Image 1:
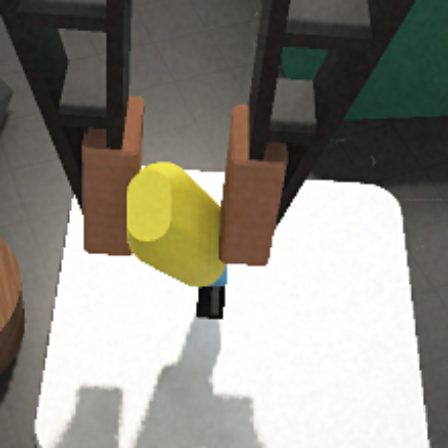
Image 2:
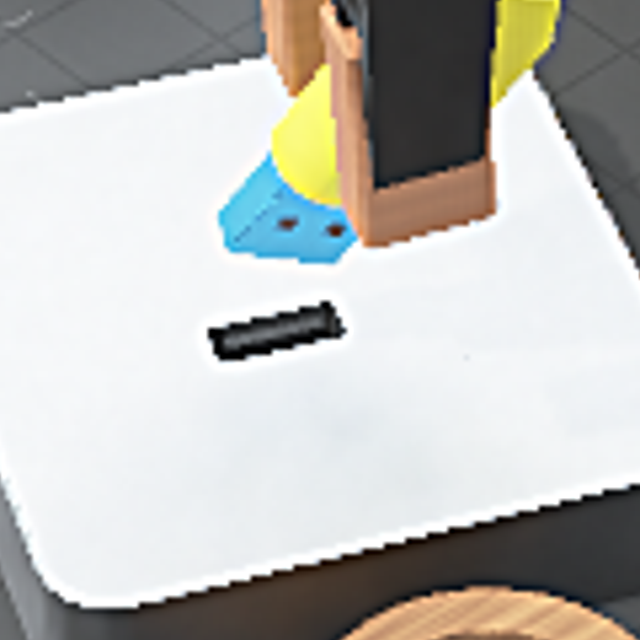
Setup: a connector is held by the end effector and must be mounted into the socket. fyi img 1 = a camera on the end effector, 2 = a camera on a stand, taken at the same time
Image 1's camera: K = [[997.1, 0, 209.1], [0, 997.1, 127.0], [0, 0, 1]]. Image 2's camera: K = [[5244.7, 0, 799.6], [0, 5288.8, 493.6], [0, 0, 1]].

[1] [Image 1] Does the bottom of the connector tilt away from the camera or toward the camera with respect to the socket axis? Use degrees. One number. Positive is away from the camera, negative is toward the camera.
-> 29
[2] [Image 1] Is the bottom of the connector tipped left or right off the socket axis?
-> right
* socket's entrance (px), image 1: (211, 289)
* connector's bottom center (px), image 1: (214, 252)
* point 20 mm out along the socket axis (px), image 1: (219, 225)
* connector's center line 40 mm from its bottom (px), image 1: (153, 209)
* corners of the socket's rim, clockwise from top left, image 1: (199, 260), (225, 262), (224, 319), (196, 317)
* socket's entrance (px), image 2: (276, 332)
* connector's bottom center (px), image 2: (274, 241)
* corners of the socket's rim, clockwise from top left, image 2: (203, 329), (332, 300), (349, 335), (219, 365)
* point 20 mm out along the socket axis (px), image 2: (272, 171)
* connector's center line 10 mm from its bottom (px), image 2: (328, 179)
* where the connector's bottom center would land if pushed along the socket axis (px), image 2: (277, 334)
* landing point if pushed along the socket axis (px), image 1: (209, 289)
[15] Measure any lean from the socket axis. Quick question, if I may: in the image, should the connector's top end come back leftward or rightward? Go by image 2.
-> It should come back 30° leftward.
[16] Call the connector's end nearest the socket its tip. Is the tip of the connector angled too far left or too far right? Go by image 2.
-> Too far left
